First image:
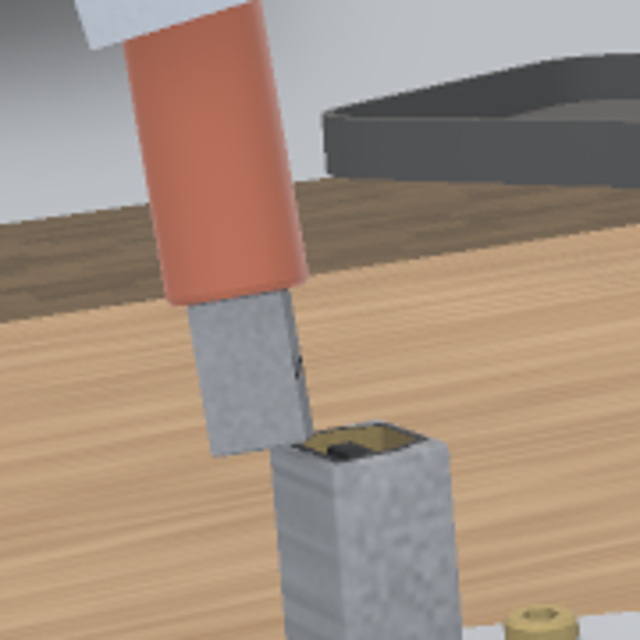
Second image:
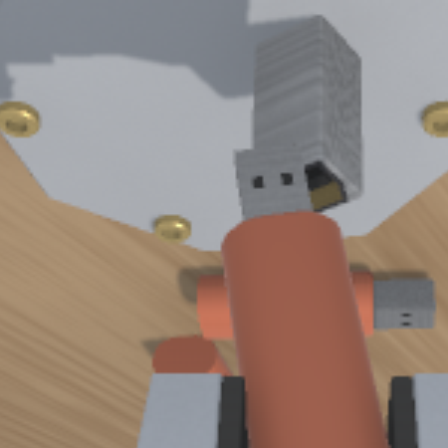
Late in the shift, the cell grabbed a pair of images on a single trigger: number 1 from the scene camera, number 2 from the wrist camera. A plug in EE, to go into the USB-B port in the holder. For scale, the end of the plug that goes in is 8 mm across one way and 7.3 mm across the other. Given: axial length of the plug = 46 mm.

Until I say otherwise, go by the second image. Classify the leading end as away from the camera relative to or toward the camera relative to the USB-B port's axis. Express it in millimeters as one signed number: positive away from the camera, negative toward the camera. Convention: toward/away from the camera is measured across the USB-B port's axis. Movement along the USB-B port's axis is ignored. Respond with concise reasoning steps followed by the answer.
The second image: leading end at [267, 166], USB-B port at [307, 191]
The first image: leading end at [265, 446], USB-B port at [357, 441]
Let g be the gap along the axis, d the offset away from the second image's camera, and s the offset to the right in the second image
s ≈ -5.1 mm
In the second image it looks -3.0 mm out along the axis: 0.81 g + 0.58 d + 0.01 s = -3.0
In the first image it looks -7.2 mm across the axis (right is positive): 0.99 d + 0.13 s = -7.2
Solving: g = 1.1 mm, d = -6.6 mm
=> -6.6
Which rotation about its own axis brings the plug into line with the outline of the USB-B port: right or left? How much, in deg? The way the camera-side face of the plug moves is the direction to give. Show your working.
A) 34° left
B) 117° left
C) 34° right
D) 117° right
Across its leading end, its midline runs from [235, 170] to [299, 163]
Matched to the USB-B port, that would run from [242, 182] to [293, 151]
So it's rolled about 34° right
=> A
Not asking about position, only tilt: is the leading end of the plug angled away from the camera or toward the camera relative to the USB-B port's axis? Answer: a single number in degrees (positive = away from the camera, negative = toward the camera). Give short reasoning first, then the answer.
If it were straight, the plug would be seen about 53° from end-on
It's seen about 47° from end-on
Its tail end leans 53 - 47 = 6° toward the camera, so its leading end points away from the camera
=> 6
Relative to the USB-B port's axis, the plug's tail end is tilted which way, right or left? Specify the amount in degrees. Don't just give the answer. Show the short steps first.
Leading end at [267, 166]
30 mm back along its center line: [304, 367]
If it were straight, that would be at [261, 384]
The difference has a component of 42.7 px right
At about 8.96 px/mm, that's 42.7 / 8.96 = 4.8 mm
Its tail end leans asin(4.8 / 30) = 9° that way, so its leading end points left
=> right, 9°
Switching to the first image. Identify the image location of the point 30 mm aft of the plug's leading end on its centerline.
[200, 70]
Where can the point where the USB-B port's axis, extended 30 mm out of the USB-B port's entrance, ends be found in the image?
[327, 68]
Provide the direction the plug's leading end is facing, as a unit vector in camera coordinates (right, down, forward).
[0.17, 0.98, -0.05]
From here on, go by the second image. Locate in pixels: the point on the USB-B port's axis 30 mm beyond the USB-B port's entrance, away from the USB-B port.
[305, 400]
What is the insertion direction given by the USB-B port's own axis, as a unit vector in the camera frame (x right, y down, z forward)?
[-0.01, -0.91, 0.41]
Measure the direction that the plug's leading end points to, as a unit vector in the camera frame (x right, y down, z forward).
[-0.18, -0.85, 0.50]
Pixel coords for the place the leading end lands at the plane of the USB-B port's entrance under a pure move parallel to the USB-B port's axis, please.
[267, 159]
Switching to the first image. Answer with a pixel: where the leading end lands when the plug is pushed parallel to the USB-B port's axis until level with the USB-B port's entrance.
[266, 460]
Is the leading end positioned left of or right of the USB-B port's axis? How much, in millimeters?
left, 7.3 mm
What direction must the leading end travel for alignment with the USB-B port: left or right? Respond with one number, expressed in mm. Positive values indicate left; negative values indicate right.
-7.3
